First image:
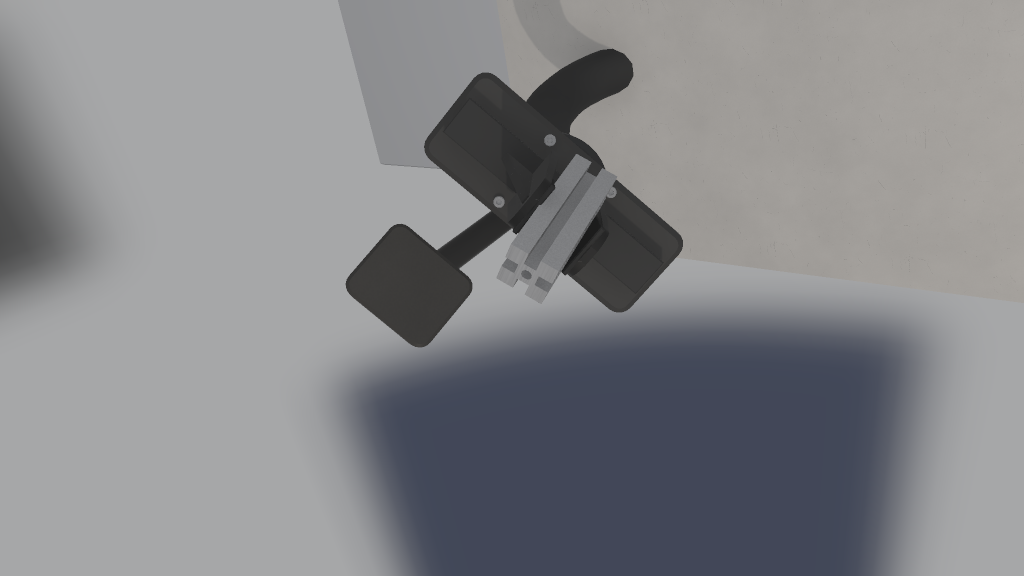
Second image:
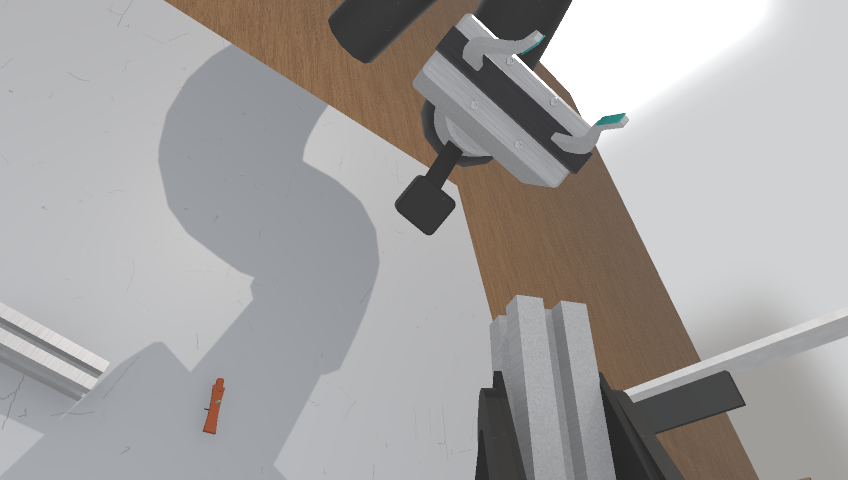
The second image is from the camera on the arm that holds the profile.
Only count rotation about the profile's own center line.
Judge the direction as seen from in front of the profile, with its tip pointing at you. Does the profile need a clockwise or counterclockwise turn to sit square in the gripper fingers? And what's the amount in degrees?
clockwise, 14°
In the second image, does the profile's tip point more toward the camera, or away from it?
away
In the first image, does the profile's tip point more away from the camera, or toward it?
toward
